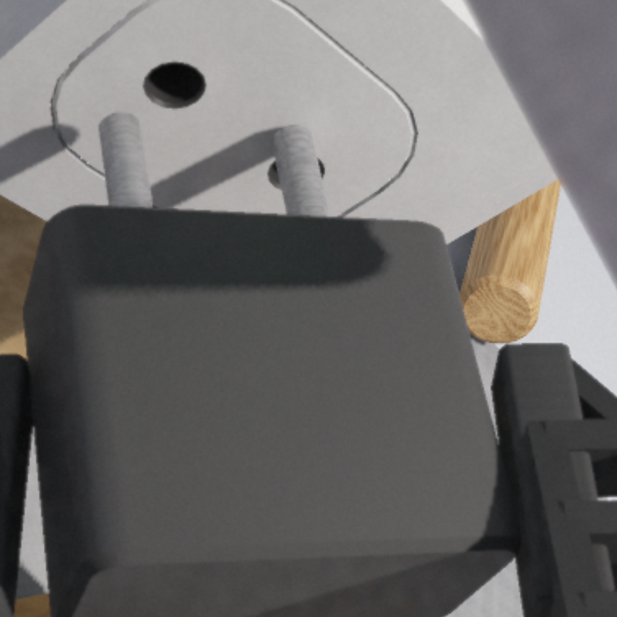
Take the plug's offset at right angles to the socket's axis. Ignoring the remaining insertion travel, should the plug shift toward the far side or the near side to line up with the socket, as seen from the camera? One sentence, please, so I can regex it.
It should shift toward the far side.
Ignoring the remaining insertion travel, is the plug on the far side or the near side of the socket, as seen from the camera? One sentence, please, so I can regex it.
It is on the near side.
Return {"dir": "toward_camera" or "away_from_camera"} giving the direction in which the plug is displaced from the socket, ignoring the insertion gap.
{"dir": "toward_camera"}
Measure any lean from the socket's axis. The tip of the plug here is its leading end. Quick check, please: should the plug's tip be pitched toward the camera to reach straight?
No
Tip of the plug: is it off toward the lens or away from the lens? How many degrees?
Toward the lens, 5°
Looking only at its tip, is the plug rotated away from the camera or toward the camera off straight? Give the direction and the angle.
Toward the camera, 5°
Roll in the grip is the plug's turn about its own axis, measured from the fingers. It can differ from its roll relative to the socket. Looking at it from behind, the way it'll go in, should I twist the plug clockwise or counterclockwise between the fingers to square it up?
counterclockwise
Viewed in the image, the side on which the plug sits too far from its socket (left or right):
Left
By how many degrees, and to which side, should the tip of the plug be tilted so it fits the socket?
5° to the right
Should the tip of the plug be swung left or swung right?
It should be swung right.
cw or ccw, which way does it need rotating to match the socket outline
cw
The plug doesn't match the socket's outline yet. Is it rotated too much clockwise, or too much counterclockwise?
It's rotated too much counterclockwise.
